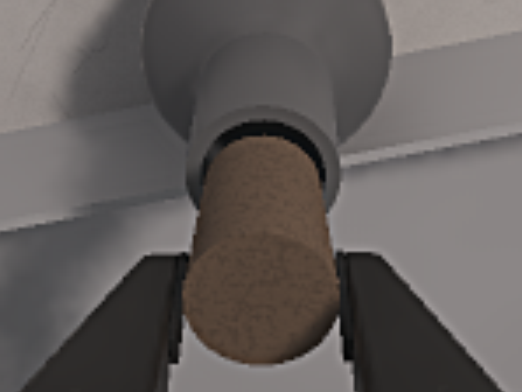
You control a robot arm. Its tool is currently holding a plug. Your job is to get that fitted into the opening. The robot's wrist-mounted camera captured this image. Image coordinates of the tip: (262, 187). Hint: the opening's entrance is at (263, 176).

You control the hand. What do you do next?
It's lined up and straight, so slide it straight in.
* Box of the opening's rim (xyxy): [201, 120, 325, 229]
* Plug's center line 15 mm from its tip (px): (261, 240)
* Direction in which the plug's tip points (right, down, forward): [0.01, -0.35, 0.94]
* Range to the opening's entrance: 17.6 cm
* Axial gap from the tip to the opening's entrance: 4 mm
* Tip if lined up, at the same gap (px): (262, 187)
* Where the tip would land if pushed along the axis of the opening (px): (262, 175)
